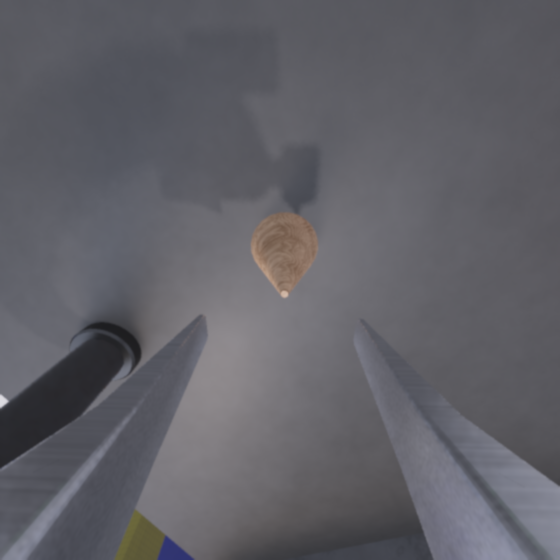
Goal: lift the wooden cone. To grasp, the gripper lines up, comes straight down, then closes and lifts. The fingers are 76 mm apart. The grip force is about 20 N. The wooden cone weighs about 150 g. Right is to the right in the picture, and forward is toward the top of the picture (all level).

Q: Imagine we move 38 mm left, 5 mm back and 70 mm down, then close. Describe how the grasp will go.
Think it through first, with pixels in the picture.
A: Open fingertips: [185, 281] and [281, 283]
Their height above the table: 109 mm
Way in: a finger hits the wooden cone at [282, 296].
Answer: A finger hits the wooden cone on the way in.
